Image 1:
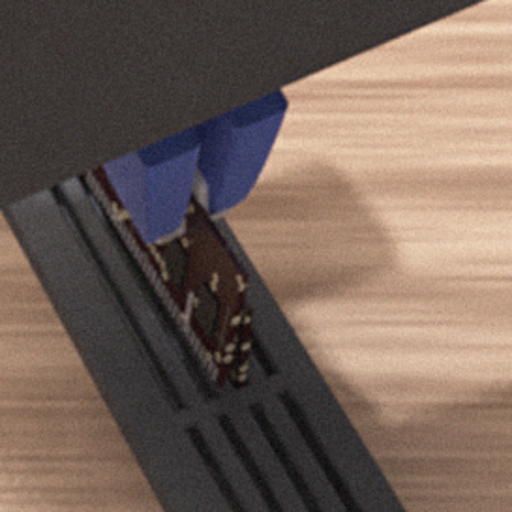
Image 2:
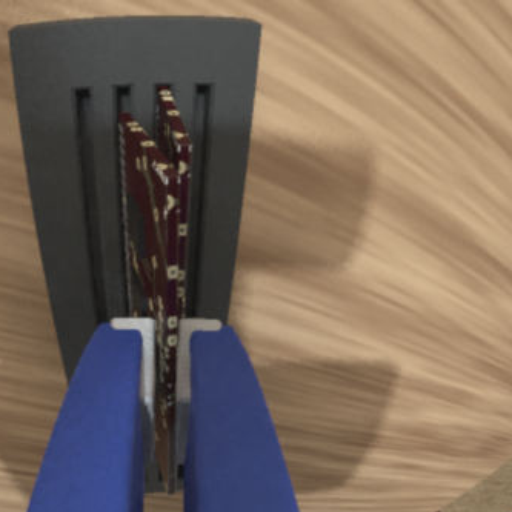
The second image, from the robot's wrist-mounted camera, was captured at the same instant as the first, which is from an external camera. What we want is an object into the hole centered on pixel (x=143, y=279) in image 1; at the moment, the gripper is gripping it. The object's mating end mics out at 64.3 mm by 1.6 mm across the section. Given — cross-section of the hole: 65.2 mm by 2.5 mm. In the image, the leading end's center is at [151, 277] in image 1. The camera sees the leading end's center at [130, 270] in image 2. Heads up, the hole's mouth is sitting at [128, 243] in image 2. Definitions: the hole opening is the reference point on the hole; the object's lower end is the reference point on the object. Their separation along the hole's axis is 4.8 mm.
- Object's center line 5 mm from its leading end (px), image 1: [154, 260]
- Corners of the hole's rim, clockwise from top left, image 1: [75, 172], [85, 168], [217, 394], [206, 398]
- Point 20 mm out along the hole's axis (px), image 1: [146, 221]
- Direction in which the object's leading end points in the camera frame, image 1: [-0.07, 0.70, 0.71]
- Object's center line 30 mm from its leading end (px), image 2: [168, 372]
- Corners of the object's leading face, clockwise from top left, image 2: [118, 119], [128, 118], [140, 379], [134, 380]
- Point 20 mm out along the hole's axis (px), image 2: [133, 308]
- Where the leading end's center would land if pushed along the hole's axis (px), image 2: [129, 257]
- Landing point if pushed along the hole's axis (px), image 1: [150, 290]

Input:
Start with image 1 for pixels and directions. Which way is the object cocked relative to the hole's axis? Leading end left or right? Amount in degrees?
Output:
Left, 5 deg

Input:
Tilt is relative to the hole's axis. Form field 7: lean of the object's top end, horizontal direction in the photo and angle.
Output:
Right, 5°

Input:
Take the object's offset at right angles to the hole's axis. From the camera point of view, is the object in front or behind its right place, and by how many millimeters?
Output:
In front, 3 mm

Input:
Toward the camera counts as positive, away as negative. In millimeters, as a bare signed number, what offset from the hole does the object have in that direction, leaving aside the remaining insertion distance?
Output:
3

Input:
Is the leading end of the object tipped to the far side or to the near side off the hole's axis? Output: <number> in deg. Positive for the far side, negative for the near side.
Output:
-8

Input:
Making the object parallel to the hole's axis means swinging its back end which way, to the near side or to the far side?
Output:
Near side
